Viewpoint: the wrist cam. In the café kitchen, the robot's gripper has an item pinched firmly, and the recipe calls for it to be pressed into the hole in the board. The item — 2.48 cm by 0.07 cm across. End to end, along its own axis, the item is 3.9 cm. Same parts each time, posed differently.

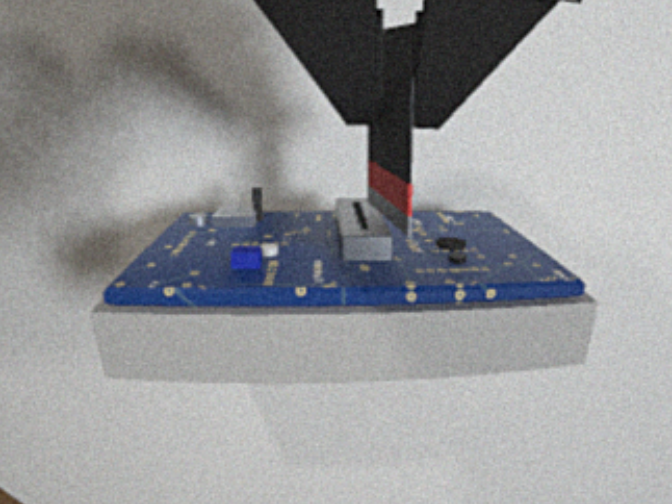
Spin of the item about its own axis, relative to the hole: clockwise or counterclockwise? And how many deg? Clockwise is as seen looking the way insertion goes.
Counterclockwise, 12°

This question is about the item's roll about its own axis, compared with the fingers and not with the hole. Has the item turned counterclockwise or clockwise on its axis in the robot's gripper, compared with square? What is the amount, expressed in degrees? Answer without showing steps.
Counterclockwise, 20°

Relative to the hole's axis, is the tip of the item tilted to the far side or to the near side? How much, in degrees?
Far side, 4°

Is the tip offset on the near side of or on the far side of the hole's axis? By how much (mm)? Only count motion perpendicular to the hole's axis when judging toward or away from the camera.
Near side, 6.1 mm

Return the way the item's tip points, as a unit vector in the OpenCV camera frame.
[0.00, 0.94, 0.35]

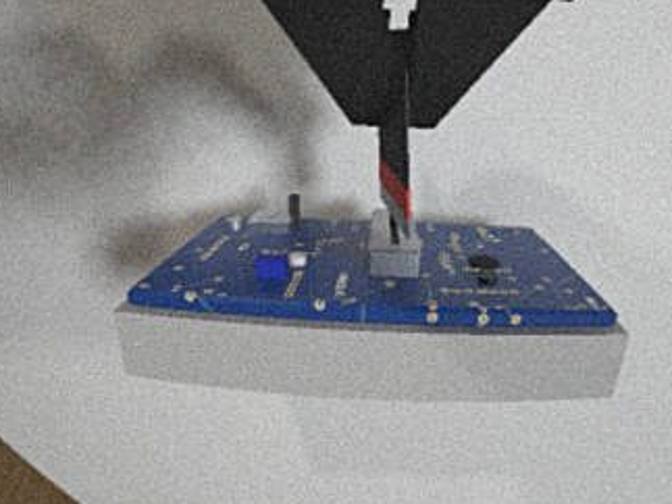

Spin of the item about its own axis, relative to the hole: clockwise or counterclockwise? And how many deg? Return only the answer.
Counterclockwise, 13°

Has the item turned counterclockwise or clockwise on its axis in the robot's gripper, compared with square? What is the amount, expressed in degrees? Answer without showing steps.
Counterclockwise, 13°

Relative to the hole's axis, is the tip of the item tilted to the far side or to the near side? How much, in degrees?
Far side, 8°

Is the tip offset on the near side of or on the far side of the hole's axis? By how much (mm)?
Near side, 2.0 mm

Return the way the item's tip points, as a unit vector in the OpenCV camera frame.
[0.04, 0.91, 0.42]

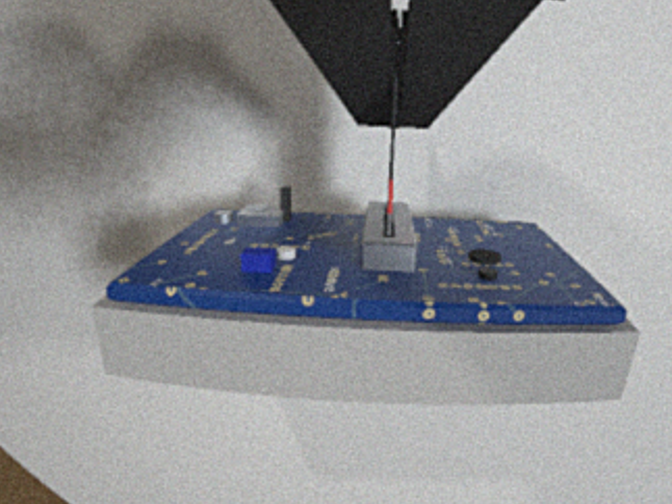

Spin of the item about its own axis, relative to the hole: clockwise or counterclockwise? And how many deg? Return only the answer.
0°

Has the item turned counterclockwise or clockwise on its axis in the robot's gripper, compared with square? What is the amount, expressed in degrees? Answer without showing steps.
0°

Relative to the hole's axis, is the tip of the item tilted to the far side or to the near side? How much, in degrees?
0°

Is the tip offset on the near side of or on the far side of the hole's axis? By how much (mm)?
0.0 mm

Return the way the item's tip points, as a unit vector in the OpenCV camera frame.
[-0.04, 0.96, 0.29]

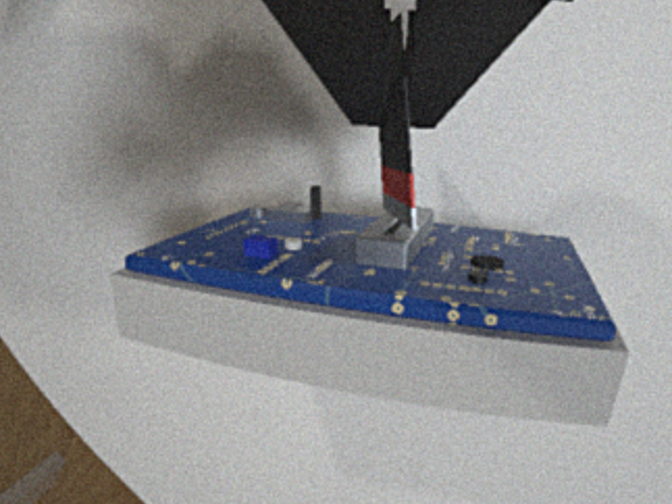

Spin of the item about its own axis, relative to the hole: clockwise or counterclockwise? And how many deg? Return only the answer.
Counterclockwise, 26°

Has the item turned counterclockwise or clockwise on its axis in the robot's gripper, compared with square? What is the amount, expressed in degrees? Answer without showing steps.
Counterclockwise, 13°

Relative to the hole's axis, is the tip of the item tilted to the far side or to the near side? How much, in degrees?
Near side, 1°

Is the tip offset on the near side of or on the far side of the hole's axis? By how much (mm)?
Near side, 2.5 mm

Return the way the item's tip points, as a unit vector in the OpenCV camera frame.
[0.07, 0.97, 0.23]

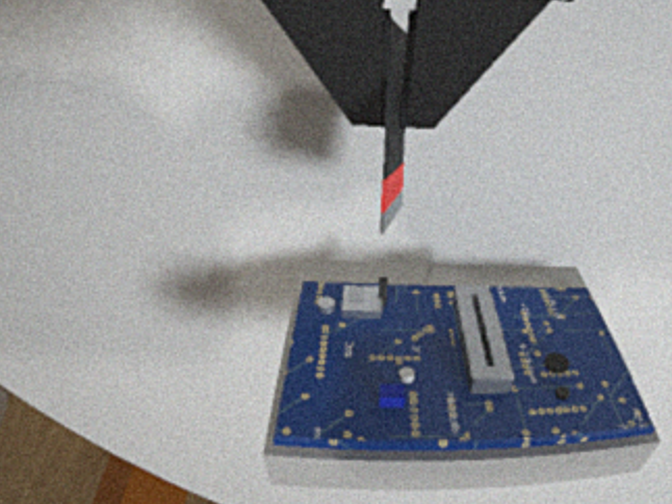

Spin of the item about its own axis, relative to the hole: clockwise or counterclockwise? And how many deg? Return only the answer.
Clockwise, 11°

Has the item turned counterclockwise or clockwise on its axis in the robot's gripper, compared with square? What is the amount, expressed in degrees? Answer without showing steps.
Clockwise, 10°

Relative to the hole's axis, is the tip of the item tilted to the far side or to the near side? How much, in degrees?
Near side, 16°

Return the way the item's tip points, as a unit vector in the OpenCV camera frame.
[-0.04, 0.96, 0.29]

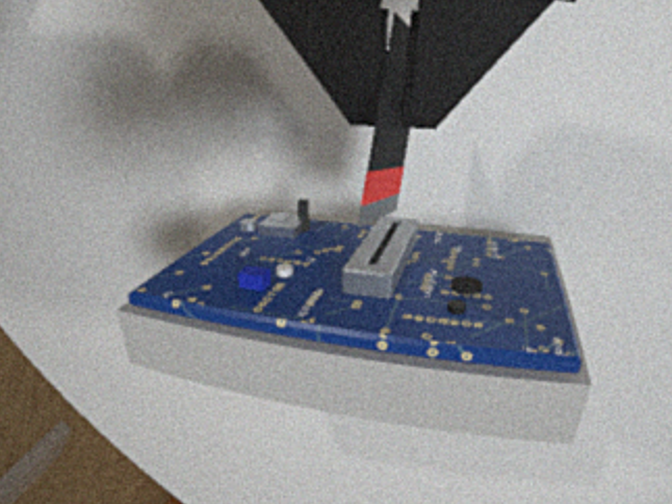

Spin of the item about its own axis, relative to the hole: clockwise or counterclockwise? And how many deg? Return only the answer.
Clockwise, 5°

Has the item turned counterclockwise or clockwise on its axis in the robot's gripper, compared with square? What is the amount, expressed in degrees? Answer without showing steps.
Clockwise, 17°

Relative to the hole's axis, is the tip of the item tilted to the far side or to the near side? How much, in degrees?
Near side, 7°

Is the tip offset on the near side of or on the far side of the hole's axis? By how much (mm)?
Near side, 5.6 mm

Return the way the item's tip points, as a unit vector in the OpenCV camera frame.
[-0.16, 0.96, 0.24]

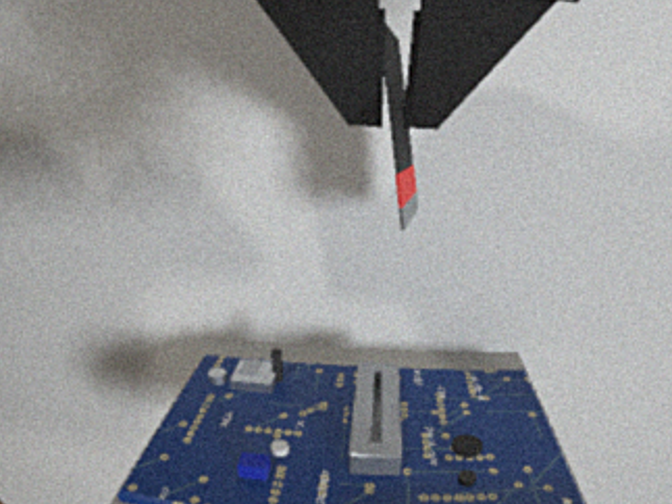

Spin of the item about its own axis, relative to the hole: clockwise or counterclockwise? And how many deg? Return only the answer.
Clockwise, 9°

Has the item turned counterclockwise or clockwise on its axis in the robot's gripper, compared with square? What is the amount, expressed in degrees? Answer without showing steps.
Clockwise, 10°

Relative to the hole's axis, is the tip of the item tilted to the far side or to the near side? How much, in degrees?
Near side, 5°

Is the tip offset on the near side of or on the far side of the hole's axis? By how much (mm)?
Far side, 10.1 mm

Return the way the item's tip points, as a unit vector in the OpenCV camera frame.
[0.11, 0.97, 0.20]

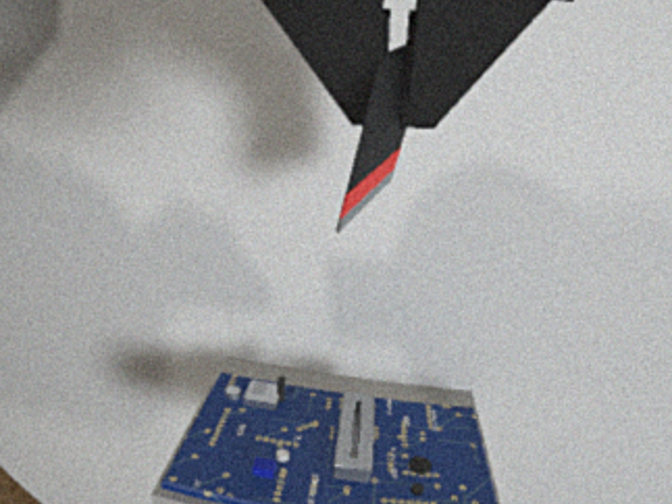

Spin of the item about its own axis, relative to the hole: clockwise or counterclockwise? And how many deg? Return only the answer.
Clockwise, 22°

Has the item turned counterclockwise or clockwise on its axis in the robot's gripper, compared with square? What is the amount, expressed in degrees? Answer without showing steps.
Clockwise, 26°

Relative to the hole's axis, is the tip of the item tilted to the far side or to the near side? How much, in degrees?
Far side, 24°

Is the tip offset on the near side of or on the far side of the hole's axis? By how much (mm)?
Near side, 4.1 mm

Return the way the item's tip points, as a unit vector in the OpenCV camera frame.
[-0.24, 0.72, 0.65]
